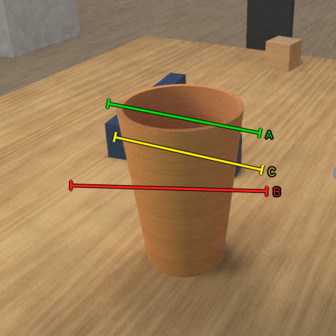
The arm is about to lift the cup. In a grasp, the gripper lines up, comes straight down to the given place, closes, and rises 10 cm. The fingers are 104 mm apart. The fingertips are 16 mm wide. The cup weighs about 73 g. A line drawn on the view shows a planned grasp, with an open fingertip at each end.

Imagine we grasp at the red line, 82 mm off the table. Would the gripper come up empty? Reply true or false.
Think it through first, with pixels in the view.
Open fingertips: (70, 185) and (266, 191)
Way in: clear.
Between the pads: nothing. They close 6 mm to the side of it.
Answer: true
